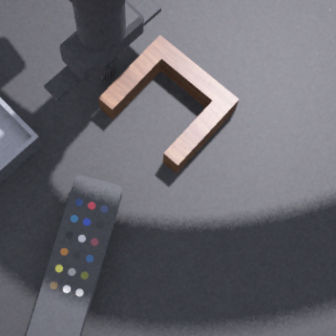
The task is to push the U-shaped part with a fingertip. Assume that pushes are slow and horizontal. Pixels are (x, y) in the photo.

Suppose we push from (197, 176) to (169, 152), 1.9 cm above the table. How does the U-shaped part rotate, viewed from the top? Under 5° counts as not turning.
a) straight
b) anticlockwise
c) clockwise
c
